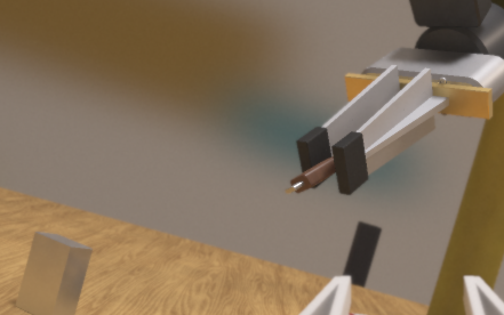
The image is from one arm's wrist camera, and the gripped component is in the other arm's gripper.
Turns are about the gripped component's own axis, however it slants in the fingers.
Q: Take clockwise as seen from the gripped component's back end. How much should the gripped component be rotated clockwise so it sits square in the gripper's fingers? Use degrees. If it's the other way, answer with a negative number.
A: -29

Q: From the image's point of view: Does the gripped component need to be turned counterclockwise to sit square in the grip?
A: No

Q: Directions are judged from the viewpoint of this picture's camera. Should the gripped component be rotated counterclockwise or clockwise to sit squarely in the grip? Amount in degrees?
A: 29° clockwise
